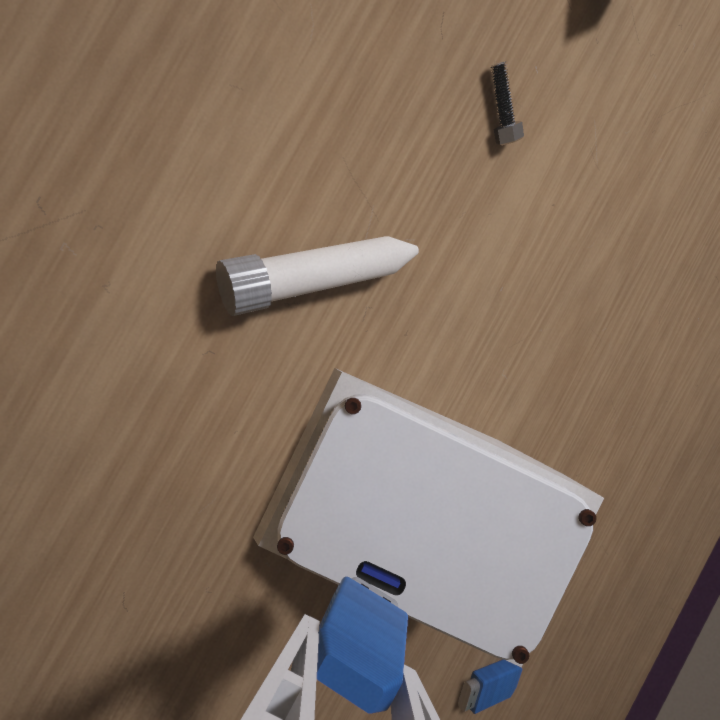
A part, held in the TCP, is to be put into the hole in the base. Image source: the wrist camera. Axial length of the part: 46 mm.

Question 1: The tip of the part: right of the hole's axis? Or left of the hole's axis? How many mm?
left, 3.7 mm
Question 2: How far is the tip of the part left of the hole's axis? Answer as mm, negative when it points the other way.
3.7
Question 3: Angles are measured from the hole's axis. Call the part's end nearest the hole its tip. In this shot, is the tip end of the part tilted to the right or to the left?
It's tilted to the right.
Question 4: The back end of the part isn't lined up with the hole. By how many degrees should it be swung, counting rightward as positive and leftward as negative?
+9°
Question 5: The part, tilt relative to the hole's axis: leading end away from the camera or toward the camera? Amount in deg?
away, 6°
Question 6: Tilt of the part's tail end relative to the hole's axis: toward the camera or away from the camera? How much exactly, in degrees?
toward, 6°
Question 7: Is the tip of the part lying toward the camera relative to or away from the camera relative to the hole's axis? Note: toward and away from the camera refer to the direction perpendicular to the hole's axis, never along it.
toward
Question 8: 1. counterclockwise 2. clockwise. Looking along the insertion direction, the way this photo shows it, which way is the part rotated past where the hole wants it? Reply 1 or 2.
2
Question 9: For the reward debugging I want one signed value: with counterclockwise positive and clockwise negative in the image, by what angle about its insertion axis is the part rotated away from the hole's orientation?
-2°
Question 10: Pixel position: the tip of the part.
(372, 597)
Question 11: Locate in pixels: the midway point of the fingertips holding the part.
(354, 653)
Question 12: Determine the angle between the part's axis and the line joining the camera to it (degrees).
23°
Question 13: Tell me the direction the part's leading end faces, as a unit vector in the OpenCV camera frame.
[0.14, 0.06, 0.99]
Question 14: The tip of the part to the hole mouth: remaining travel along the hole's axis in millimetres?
12.8 mm
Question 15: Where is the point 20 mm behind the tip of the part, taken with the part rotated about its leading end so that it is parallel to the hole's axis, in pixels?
(376, 634)
